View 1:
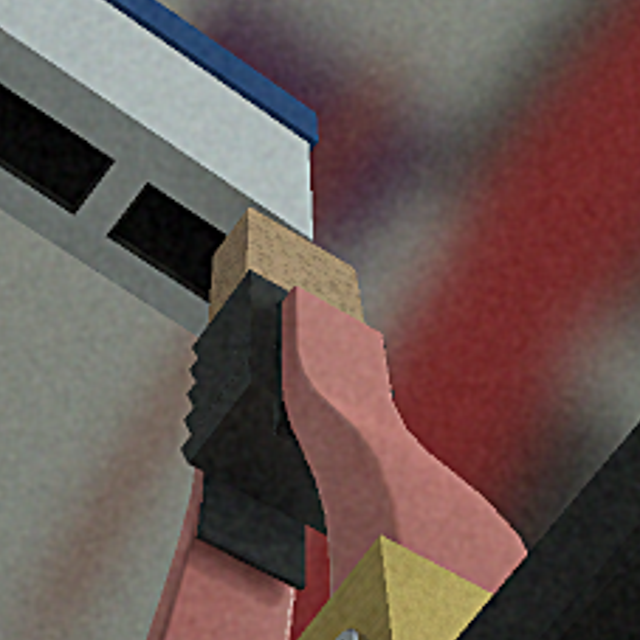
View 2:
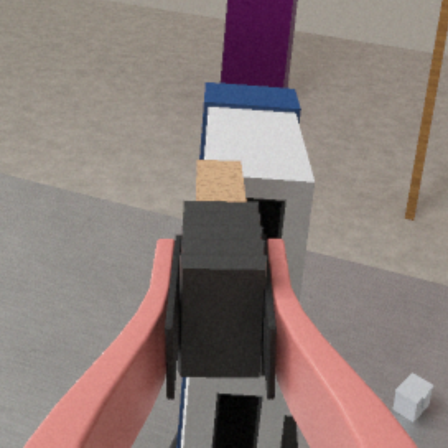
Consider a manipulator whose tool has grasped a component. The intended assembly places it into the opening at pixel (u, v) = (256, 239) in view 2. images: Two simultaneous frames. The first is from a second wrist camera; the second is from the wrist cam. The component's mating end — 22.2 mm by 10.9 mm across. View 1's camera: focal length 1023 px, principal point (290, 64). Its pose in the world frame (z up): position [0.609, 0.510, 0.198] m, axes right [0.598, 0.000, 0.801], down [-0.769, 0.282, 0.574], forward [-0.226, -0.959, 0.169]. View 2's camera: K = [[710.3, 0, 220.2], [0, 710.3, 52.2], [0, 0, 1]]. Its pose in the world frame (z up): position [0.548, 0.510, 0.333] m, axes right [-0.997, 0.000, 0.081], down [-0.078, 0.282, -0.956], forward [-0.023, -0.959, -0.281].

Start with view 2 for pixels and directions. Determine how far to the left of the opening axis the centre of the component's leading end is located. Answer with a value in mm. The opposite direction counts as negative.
9.6
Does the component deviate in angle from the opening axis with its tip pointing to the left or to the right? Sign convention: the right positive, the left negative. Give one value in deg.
-1.2
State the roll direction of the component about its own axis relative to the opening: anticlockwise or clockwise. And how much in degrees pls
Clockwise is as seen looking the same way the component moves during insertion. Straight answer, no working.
2.9° anticlockwise
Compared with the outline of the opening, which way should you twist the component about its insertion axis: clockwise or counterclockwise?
Twist it clockwise.
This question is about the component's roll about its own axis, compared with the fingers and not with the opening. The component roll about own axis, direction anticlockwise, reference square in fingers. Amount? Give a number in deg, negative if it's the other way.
-1.7
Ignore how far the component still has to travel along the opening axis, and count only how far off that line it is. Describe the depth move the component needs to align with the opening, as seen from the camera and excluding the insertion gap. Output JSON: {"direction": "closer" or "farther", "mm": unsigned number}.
{"direction": "farther", "mm": 15.7}
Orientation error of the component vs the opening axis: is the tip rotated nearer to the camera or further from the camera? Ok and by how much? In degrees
2.5° further
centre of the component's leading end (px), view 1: (284, 259)
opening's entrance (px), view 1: (182, 246)
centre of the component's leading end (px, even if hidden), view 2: (217, 199)
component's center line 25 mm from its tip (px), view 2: (219, 250)
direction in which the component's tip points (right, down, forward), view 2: [-0.02, -0.24, 0.97]
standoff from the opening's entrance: 6.3 mm
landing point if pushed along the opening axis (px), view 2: (217, 188)
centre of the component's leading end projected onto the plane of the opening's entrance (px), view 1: (284, 243)
